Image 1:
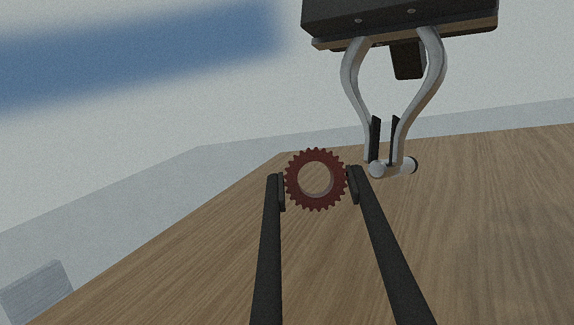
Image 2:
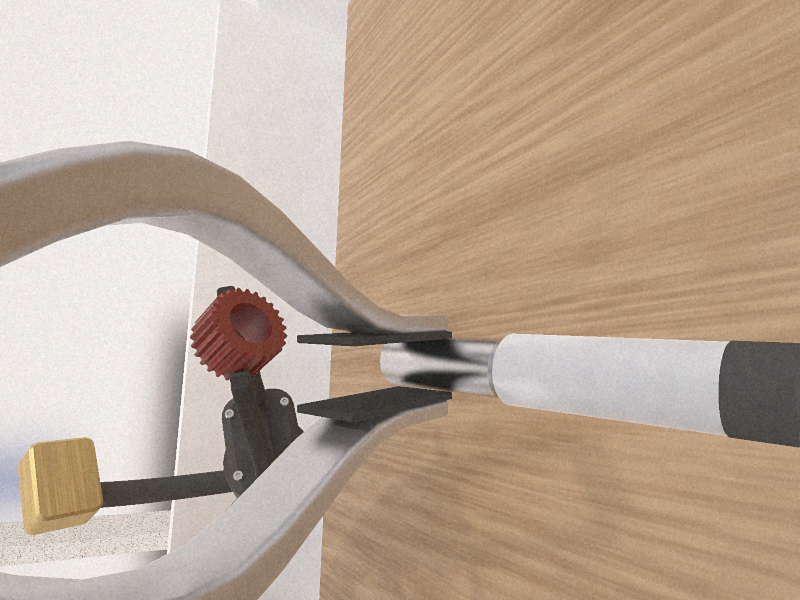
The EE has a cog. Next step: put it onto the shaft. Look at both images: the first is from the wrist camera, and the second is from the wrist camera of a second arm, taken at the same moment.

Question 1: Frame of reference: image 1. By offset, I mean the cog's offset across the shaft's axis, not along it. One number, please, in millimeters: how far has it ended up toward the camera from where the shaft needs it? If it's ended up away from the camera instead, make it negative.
-8.1 mm
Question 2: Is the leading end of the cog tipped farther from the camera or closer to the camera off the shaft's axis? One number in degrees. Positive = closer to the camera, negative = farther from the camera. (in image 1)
-31
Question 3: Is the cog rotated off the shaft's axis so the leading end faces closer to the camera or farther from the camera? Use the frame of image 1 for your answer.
farther
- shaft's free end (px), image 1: (376, 169)
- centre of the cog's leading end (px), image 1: (313, 177)
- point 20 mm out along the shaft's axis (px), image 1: (365, 171)
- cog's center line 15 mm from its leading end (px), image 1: (315, 179)
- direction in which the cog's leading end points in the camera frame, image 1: [0.04, -0.01, 1.00]
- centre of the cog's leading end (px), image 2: (251, 322)
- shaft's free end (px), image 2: (394, 358)
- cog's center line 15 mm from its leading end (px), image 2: (230, 343)
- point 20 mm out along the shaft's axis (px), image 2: (343, 354)
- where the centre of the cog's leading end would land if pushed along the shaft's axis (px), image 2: (396, 327)
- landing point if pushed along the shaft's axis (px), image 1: (364, 170)
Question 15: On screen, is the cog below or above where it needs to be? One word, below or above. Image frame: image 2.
above
